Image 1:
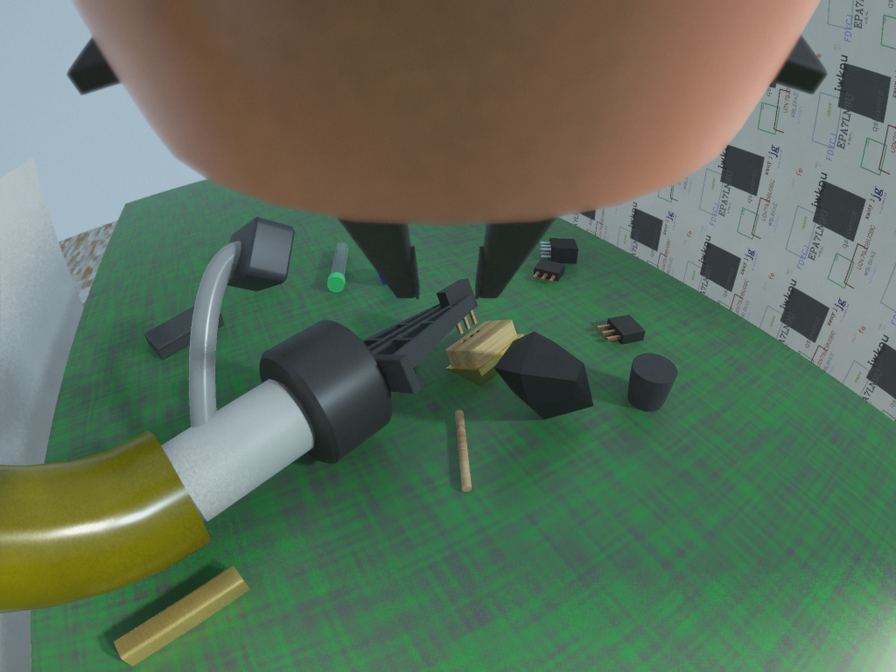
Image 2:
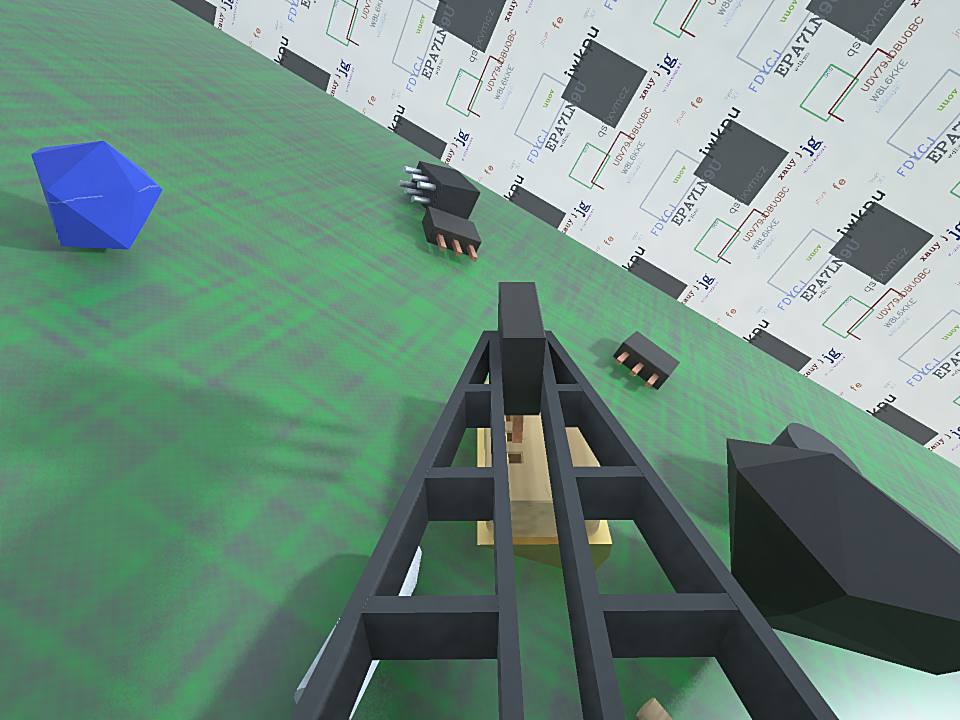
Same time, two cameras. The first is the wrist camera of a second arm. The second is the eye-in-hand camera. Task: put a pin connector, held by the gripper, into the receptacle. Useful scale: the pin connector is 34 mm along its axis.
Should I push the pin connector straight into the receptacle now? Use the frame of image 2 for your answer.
Yes. It's lined up and straight, so guide it straight in.
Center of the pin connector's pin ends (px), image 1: (468, 328)
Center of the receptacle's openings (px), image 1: (470, 336)
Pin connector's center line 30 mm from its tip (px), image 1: (454, 290)
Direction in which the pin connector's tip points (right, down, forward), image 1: [0.34, 0.89, 0.29]
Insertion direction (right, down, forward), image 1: [0.34, 0.89, 0.29]
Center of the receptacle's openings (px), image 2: (513, 435)
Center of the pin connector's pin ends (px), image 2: (515, 418)
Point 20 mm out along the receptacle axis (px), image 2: (516, 376)
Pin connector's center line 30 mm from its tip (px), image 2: (519, 320)
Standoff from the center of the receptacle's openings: 6.0 mm
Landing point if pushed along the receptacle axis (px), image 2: (514, 435)
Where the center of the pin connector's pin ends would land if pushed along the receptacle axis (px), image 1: (471, 336)
